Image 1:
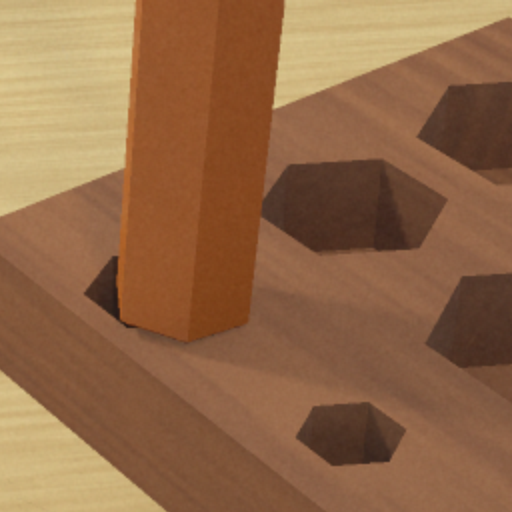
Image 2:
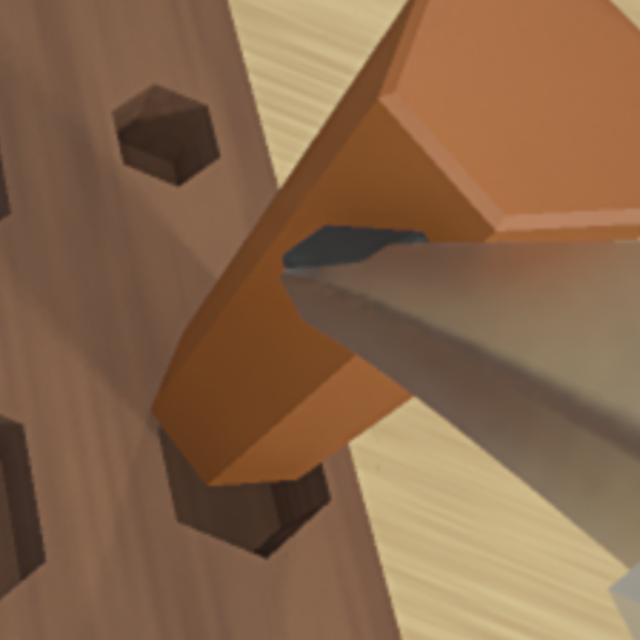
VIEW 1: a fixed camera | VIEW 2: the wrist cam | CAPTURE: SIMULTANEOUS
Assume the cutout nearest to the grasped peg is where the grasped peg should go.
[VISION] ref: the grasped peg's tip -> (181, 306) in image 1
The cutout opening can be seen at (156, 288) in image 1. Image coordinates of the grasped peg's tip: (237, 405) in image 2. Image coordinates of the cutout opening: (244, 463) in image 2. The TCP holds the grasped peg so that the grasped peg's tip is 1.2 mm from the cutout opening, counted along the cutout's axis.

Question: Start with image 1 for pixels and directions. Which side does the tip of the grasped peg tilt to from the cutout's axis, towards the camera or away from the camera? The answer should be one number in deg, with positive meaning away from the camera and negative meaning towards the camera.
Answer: -3
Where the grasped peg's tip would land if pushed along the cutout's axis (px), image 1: (181, 310)
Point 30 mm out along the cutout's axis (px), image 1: (158, 166)
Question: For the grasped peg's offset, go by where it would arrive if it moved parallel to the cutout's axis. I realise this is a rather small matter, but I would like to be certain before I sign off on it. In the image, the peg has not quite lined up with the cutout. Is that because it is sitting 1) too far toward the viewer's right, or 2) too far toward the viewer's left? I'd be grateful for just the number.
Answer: 1
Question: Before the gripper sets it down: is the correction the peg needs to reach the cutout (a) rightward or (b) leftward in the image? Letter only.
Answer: b
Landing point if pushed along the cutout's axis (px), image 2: (235, 407)
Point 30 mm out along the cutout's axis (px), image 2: (311, 415)
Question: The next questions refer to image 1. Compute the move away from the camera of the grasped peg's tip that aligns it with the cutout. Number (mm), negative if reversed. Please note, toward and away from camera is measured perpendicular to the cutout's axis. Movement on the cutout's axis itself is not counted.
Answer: 8.1
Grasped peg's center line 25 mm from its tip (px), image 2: (279, 362)
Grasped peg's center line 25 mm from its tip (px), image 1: (190, 201)
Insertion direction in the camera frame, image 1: [0.02, 0.74, 0.67]
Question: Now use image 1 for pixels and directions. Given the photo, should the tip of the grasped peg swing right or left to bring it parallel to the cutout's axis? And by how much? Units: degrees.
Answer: 3 degrees right
